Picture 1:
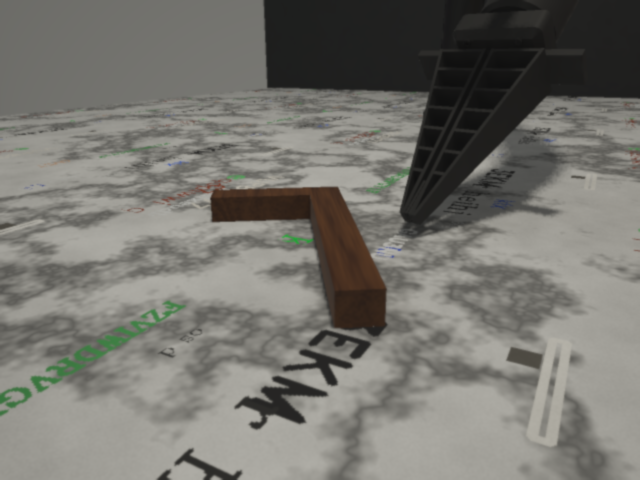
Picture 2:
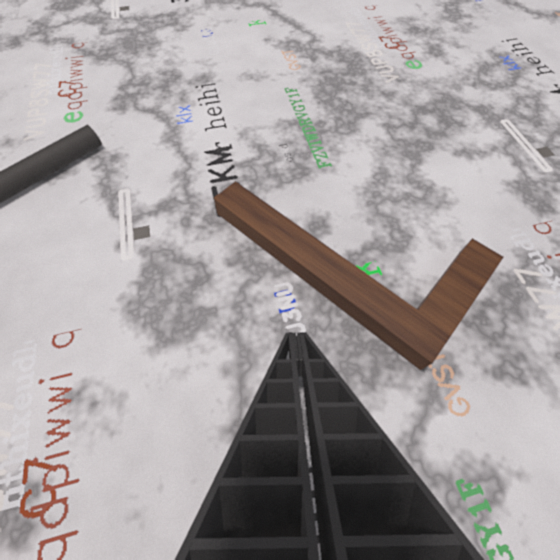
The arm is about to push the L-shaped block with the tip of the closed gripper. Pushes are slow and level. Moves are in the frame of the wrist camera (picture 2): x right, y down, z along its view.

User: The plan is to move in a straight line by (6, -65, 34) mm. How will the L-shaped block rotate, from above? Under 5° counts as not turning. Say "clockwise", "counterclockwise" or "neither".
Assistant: clockwise

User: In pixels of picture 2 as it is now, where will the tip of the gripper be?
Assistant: (302, 228)

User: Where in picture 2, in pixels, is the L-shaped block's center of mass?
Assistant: (356, 272)
